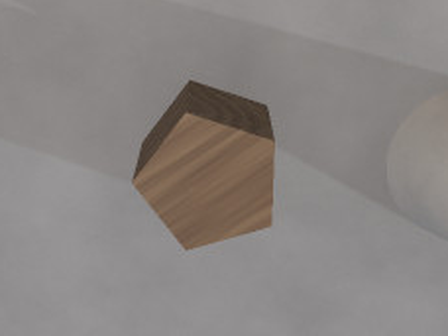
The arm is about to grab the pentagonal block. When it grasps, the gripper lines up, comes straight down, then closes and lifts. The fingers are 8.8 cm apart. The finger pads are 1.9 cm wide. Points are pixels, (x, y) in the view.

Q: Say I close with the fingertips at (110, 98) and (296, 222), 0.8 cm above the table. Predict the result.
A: It's held firmly, and lifts cleanly.
